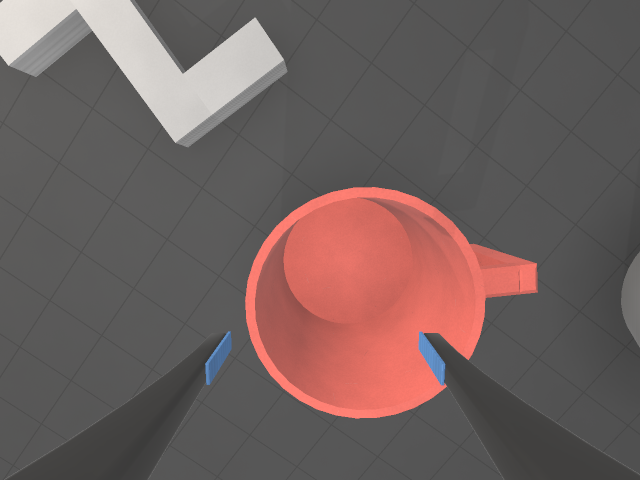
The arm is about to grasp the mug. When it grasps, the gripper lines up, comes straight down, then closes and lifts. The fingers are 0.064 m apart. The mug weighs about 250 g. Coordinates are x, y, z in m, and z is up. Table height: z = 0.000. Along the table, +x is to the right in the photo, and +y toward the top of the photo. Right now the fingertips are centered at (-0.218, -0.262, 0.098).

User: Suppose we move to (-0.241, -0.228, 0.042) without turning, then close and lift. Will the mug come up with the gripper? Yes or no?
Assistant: Yes

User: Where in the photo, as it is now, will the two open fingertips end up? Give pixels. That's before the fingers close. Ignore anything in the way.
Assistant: (215, 226) and (343, 225)

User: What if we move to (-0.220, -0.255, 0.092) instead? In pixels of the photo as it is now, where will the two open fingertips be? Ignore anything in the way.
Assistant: (230, 314) and (408, 314)

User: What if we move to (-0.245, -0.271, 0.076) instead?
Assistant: (182, 337) and (337, 337)
